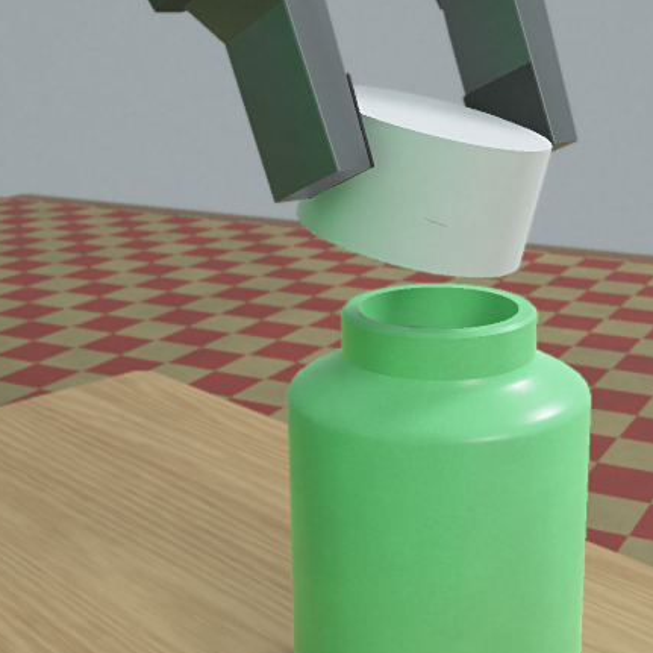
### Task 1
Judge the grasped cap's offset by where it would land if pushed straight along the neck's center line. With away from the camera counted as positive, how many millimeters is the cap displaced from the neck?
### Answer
-13.6 mm

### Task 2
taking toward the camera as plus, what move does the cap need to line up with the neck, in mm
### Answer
-13.6 mm

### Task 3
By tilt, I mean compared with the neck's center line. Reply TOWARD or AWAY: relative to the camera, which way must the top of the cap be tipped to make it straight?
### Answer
AWAY

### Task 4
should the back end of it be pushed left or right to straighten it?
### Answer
left

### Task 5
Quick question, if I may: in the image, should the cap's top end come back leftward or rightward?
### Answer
It should come back 13° leftward.

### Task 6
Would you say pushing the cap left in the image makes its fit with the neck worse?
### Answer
Yes
